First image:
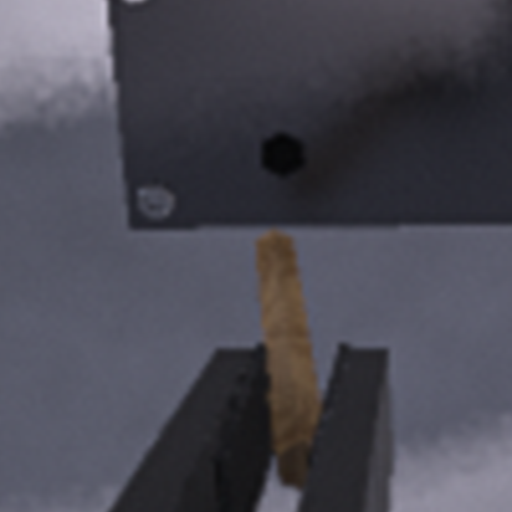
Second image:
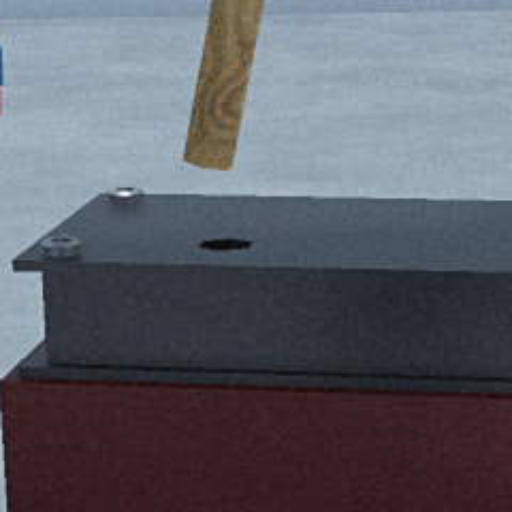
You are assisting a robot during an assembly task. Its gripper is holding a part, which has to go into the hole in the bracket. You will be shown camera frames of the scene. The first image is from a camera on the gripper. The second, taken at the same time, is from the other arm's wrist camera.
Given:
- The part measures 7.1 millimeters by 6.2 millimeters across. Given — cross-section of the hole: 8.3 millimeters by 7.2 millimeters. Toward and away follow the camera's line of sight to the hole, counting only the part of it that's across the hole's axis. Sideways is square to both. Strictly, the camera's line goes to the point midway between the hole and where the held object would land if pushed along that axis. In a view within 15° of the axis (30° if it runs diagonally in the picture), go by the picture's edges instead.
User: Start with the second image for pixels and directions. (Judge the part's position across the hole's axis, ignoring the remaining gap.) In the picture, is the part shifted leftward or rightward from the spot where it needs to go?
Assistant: It's shifted leftward.
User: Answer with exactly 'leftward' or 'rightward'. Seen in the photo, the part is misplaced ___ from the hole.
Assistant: leftward
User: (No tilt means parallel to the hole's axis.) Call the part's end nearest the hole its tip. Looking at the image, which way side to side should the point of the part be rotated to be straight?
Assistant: Right
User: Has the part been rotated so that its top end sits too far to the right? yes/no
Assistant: yes
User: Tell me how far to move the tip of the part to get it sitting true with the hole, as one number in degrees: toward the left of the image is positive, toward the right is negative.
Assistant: -12°
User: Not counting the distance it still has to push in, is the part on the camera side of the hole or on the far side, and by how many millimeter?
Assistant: On the camera side, 10.9 mm.
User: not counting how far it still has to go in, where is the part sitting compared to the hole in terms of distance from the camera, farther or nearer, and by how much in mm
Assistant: nearer, 10.9 mm
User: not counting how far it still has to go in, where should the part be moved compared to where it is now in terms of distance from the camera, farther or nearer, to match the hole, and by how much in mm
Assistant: farther, 10.9 mm
